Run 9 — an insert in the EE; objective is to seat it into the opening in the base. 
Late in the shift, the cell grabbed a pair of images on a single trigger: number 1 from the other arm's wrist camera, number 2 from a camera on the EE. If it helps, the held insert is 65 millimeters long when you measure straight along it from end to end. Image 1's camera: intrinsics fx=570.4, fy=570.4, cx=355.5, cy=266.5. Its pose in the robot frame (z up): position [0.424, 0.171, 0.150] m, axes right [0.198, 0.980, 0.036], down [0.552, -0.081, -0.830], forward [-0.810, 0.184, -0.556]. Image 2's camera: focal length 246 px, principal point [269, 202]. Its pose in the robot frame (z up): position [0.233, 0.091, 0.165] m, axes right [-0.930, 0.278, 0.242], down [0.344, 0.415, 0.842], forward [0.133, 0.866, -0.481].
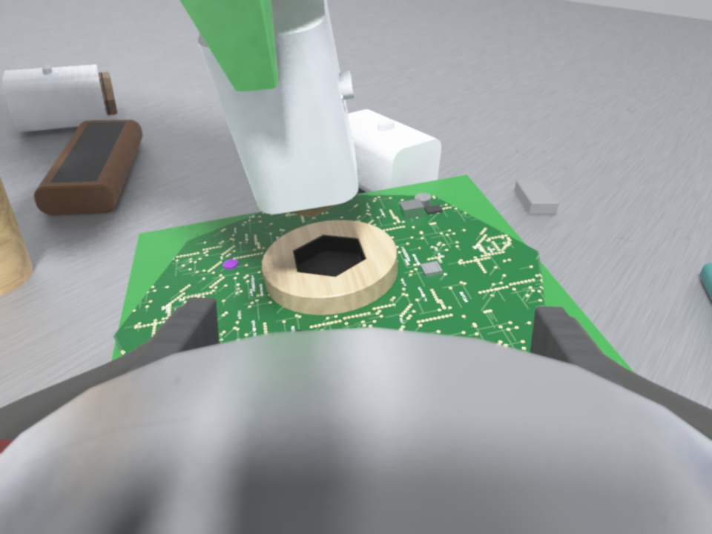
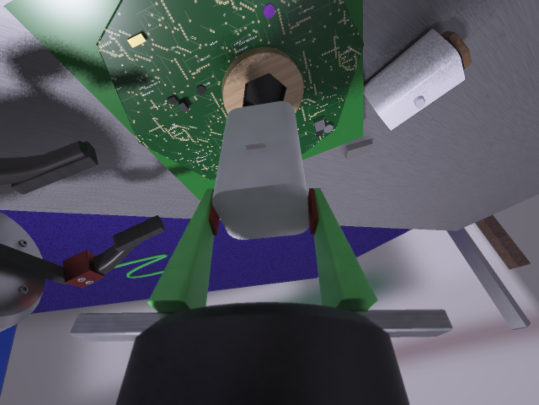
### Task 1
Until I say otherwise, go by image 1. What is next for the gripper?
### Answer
Swing the insert's rear end 5.1° right and 10.0° farther from the camera, pivoting on its leading end. Roll it 9.5° counterclockwise, as seen from its rear end. Shift the insert 2.7 mm right and 6.0 mm farther from the camera. Then slide it straight in.
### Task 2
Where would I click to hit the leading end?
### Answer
[312, 191]
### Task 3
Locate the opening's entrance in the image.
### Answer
[328, 254]
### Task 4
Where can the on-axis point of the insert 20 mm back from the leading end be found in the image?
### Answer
[299, 145]
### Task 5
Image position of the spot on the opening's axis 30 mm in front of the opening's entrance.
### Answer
[319, 188]
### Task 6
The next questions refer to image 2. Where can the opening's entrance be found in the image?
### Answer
[264, 97]
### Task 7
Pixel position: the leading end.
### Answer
[263, 125]
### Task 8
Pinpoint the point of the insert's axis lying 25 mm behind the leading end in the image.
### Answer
[263, 153]
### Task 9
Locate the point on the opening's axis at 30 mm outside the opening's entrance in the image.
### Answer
[274, 124]
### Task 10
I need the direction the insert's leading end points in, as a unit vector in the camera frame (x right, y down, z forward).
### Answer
[-0.01, -0.77, 0.64]
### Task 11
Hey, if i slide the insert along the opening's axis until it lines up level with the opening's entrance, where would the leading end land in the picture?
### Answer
[254, 96]
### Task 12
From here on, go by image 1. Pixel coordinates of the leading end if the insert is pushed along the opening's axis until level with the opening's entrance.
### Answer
[323, 264]
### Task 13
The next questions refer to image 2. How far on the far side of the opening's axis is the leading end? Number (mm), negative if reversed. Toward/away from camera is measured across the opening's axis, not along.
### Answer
-2.8
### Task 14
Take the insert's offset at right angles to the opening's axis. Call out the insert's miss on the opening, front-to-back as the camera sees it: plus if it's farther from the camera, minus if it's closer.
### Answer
-2.8 mm
